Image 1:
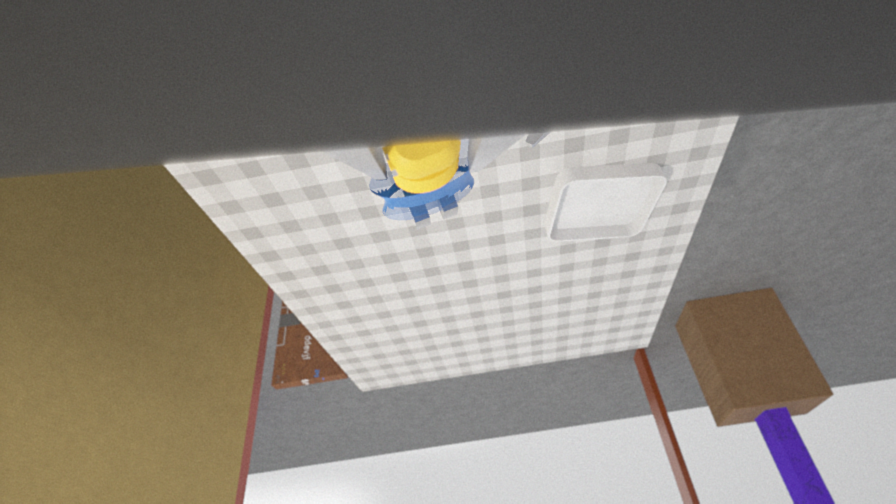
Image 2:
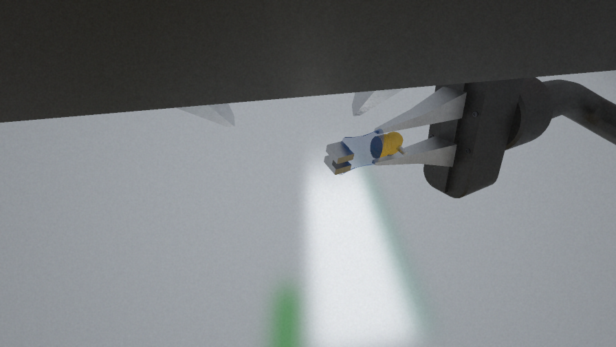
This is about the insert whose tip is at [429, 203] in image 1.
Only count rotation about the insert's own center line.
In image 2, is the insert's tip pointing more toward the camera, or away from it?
Toward
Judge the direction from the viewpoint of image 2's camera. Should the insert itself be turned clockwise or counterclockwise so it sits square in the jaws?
Counterclockwise
